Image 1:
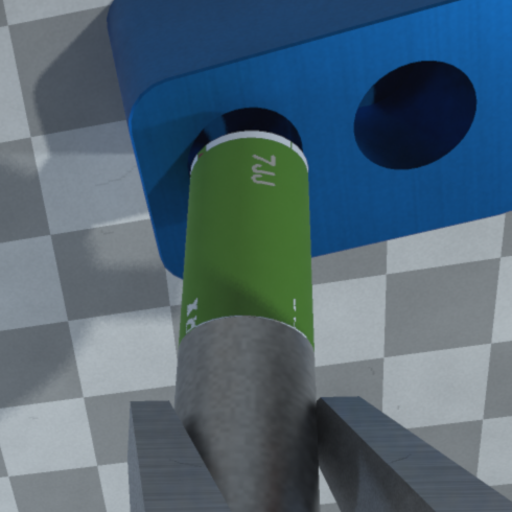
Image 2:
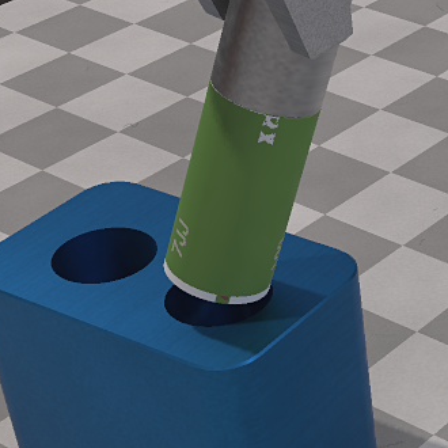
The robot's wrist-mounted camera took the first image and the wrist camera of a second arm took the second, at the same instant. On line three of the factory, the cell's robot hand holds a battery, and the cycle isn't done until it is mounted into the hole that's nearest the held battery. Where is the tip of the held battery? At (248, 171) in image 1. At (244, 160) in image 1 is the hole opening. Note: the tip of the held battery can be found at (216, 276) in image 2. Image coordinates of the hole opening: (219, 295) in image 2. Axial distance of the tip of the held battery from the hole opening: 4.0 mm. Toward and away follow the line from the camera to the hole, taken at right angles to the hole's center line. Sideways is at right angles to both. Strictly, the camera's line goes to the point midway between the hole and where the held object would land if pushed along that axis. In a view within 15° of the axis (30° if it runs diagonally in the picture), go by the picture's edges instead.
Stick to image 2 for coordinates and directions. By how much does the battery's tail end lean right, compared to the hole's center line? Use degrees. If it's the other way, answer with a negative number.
21
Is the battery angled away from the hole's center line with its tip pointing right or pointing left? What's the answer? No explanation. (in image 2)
Left
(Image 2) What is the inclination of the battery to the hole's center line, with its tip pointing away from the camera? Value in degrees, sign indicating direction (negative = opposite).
-1
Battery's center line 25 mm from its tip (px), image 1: (246, 291)
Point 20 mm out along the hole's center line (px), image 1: (270, 219)
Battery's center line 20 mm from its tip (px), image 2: (243, 177)
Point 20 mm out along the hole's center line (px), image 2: (202, 198)
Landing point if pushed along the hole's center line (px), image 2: (220, 295)
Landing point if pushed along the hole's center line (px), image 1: (243, 160)
